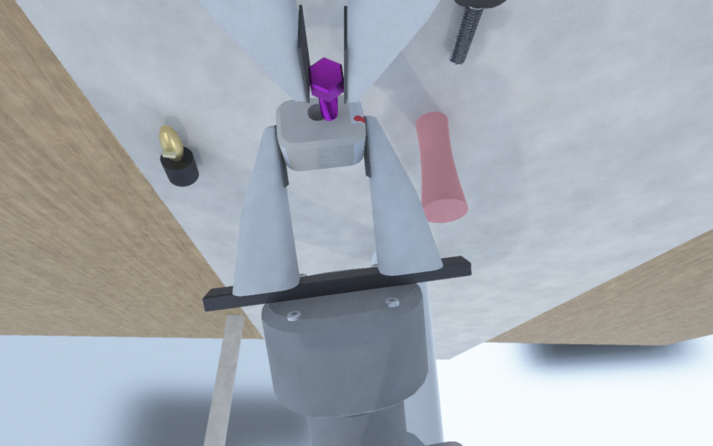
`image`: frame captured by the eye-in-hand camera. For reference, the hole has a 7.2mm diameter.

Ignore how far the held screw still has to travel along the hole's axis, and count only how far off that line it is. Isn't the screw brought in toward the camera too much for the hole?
Yes

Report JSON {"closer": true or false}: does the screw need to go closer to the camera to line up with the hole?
{"closer": false}

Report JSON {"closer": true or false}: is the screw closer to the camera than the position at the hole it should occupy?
{"closer": true}

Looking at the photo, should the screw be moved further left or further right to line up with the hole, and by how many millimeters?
Further left, 4 mm

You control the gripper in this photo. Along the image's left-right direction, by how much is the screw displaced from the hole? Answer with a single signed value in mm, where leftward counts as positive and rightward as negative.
-4 mm

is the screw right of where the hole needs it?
yes

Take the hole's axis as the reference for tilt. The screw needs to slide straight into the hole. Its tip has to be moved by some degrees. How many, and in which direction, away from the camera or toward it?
13 degrees, toward the camera.
